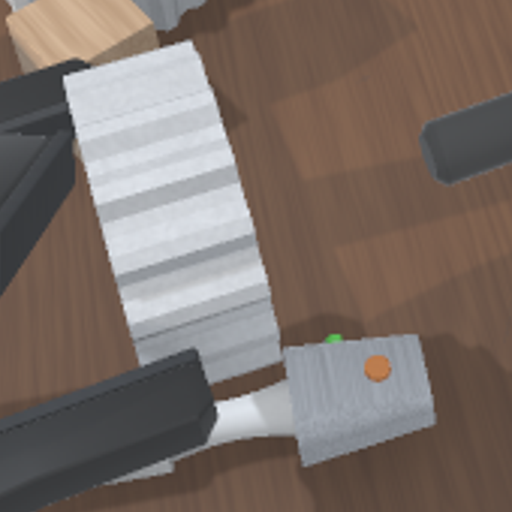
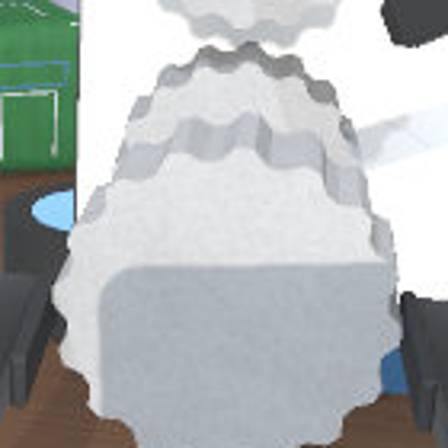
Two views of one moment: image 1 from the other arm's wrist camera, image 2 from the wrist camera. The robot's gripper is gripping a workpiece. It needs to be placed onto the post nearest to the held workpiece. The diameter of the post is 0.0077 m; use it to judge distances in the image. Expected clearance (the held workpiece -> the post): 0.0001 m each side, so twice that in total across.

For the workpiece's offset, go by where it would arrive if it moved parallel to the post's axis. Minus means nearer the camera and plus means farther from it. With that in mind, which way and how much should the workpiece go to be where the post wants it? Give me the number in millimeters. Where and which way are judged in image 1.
+3.8 mm
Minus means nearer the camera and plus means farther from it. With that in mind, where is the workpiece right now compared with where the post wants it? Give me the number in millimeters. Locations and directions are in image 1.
-3.8 mm
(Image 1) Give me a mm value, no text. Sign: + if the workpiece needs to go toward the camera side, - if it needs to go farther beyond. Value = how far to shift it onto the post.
-3.8
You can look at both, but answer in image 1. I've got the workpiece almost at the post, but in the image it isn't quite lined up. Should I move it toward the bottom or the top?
bottom
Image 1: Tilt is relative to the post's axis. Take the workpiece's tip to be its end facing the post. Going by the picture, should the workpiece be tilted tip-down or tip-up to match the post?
tip-up
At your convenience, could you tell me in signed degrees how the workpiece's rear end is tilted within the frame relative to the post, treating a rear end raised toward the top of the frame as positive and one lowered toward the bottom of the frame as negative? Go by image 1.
+2°
